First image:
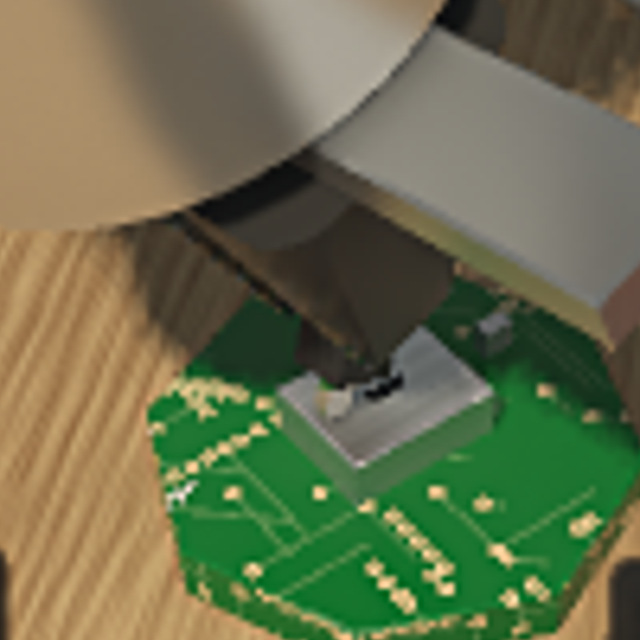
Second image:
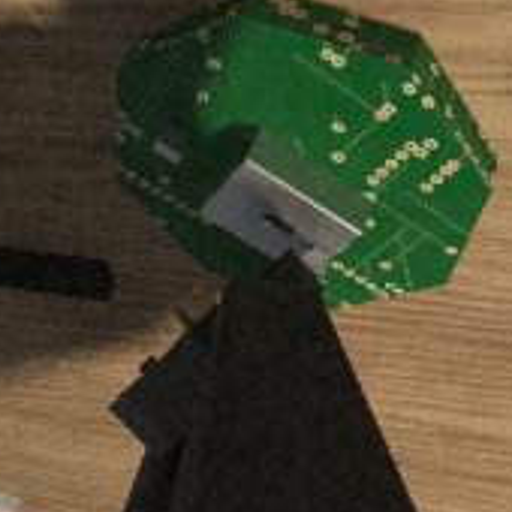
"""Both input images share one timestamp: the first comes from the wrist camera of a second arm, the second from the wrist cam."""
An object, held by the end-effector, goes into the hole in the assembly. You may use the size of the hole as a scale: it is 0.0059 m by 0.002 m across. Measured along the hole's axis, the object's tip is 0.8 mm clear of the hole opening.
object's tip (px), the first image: [332, 415]
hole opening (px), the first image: [385, 388]
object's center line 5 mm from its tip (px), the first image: [340, 375]
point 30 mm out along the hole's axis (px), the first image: [382, 182]
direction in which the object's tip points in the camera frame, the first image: [-0.17, 0.88, 0.44]
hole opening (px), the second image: [278, 224]
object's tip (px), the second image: [322, 254]
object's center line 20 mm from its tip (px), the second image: [231, 340]
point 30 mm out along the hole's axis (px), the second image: [212, 399]
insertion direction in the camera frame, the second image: [0.24, -0.76, 0.60]
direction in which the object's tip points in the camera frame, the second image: [0.59, -0.59, 0.55]
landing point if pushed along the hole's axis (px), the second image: [323, 249]
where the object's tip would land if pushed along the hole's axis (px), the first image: [333, 420]
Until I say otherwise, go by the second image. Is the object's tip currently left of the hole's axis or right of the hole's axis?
right
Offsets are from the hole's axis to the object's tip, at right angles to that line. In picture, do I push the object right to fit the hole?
No
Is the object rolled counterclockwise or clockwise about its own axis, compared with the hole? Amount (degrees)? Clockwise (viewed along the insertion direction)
Hard to tell from this view: probably between 6° clockwise and 26° counterclockwise. I'd look again from closer, or from another side.
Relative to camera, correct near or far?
Near
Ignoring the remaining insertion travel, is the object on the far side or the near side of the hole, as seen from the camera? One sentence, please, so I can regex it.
It is on the far side.
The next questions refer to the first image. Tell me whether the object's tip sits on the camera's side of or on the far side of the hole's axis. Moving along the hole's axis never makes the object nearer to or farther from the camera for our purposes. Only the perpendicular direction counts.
camera's side
